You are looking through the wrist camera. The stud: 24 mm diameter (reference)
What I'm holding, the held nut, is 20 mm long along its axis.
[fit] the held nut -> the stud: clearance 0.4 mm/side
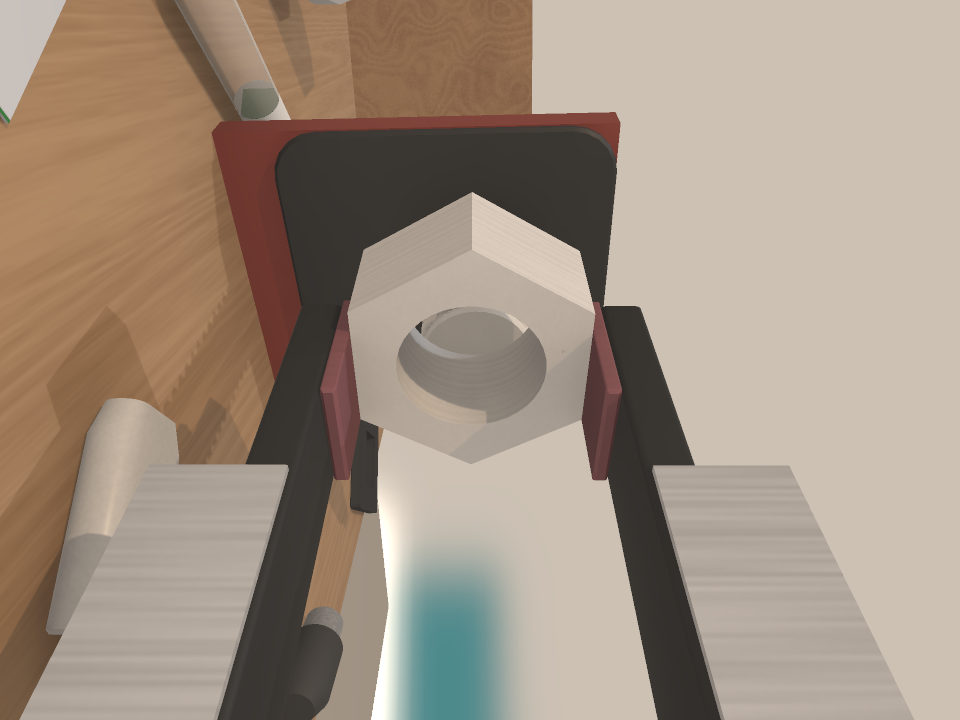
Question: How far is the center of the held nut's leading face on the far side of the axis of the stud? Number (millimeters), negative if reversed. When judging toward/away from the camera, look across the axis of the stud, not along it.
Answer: -16
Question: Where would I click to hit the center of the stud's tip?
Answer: (476,355)
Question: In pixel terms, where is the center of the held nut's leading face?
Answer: (471,302)
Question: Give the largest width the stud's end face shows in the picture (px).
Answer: 105
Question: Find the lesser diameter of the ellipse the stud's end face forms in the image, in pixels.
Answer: 84
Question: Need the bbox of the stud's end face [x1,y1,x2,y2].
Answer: [424, 312, 529, 395]
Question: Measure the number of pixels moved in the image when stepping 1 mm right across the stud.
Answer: 4.9
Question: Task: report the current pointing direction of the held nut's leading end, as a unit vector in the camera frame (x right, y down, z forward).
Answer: [-0.01, -0.60, 0.80]
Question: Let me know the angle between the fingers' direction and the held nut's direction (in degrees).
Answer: 0
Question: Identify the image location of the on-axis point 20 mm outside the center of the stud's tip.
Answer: (477,422)
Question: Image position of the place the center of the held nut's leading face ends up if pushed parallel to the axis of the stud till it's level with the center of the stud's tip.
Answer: (471,291)
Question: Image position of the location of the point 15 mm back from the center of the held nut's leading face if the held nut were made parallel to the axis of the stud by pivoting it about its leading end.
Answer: (471,349)
